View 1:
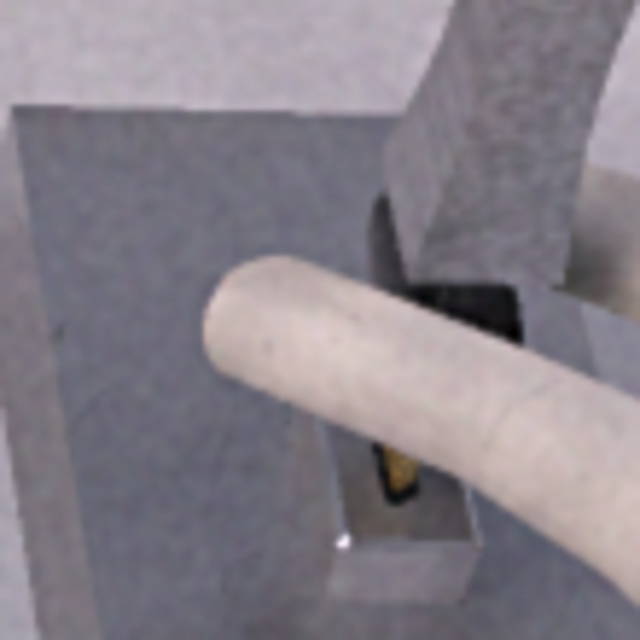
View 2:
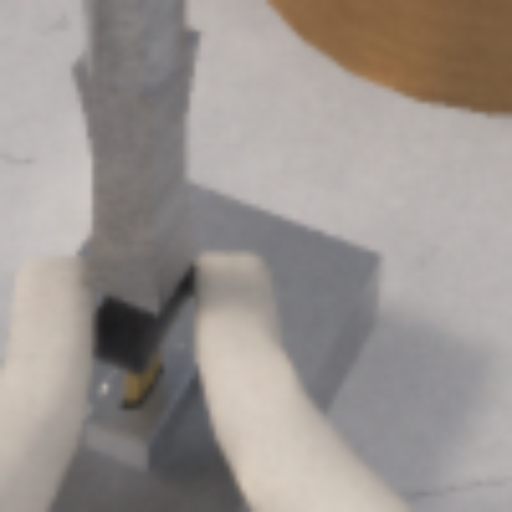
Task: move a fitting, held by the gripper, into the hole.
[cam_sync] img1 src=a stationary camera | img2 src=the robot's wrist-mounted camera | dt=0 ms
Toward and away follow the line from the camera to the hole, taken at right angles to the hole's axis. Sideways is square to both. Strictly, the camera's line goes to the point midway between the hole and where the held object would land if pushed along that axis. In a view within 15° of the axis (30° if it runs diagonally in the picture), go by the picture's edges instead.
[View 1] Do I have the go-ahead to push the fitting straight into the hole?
Yes. It's lined up and straight, so slide it straight in.
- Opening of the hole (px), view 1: (394, 454)
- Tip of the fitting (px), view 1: (394, 449)
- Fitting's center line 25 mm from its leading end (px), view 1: (516, 82)
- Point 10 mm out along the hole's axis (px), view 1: (441, 313)
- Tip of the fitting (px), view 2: (145, 381)
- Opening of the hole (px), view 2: (144, 384)
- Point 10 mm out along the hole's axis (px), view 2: (142, 314)
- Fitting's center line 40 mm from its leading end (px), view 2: (137, 63)
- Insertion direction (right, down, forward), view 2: [-0.02, 0.65, 0.76]
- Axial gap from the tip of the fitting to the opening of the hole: 0.1 mm
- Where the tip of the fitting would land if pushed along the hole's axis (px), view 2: (145, 382)
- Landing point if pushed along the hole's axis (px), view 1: (393, 451)
